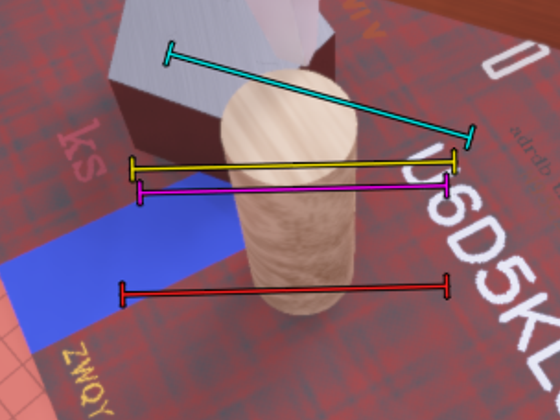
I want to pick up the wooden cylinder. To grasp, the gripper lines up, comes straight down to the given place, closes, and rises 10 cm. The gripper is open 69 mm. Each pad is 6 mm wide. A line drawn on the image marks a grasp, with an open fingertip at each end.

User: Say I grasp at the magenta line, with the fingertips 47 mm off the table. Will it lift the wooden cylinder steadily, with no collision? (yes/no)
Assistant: yes
